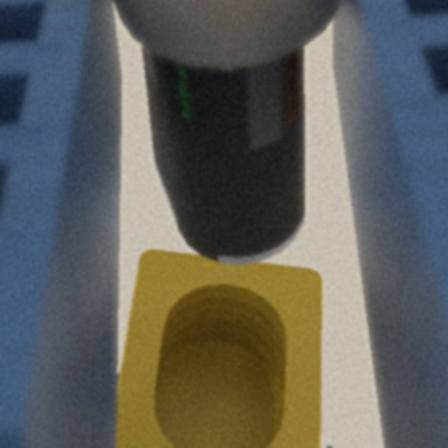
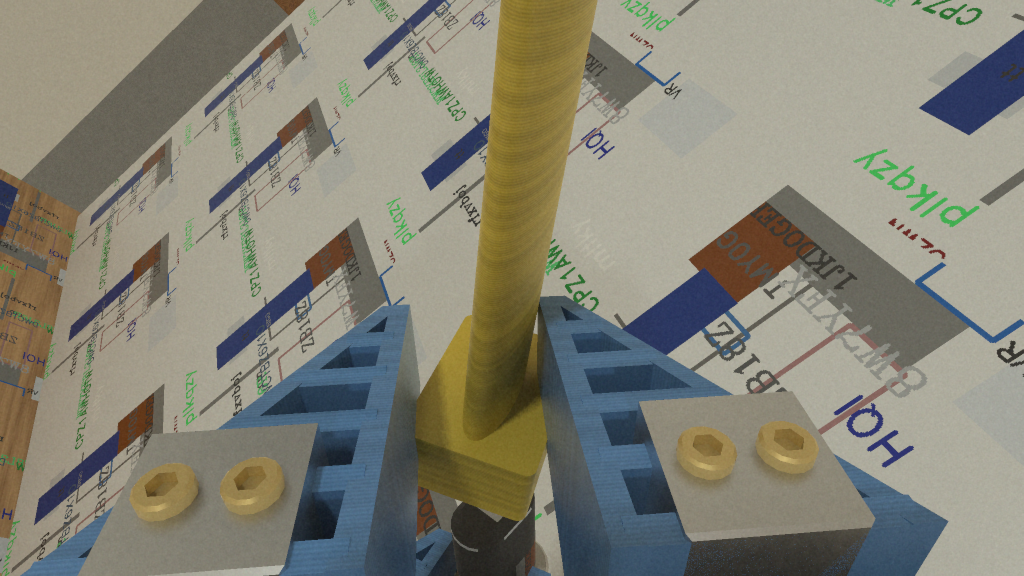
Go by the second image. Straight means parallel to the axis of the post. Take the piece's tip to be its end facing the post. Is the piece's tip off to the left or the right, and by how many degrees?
The left, 8°
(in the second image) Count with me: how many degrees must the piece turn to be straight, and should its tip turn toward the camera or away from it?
5 degrees, toward the camera.
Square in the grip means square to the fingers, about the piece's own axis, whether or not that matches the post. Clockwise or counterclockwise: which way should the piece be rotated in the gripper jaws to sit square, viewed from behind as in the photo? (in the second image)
Counterclockwise
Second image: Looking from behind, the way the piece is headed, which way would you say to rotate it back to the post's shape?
Clockwise.
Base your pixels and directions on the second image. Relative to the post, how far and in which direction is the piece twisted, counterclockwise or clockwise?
It's twisted 22° counterclockwise.
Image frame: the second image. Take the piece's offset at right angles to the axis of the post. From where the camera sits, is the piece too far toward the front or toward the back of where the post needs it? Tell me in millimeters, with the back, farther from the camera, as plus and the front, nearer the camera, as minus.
-3.1 mm
